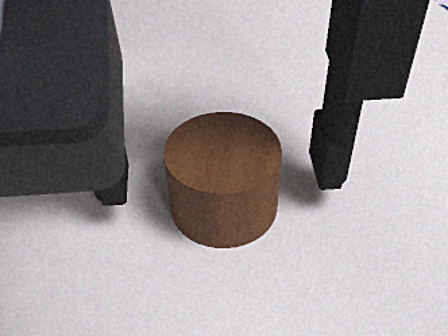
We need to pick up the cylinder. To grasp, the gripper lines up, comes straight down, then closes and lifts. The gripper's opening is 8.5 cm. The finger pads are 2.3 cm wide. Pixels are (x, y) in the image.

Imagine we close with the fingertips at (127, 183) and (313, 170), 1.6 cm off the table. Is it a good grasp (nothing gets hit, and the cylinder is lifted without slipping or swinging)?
Yes.
